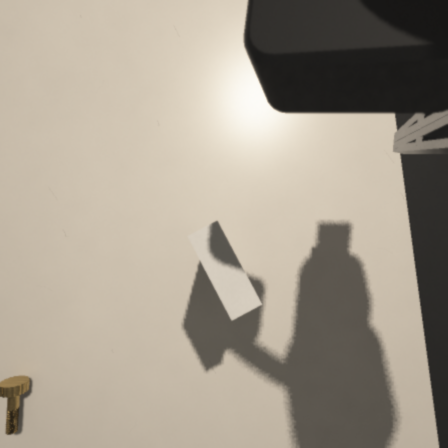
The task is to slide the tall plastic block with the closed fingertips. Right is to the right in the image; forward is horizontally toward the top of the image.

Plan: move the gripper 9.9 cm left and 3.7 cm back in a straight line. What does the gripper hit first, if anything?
The tall plastic block
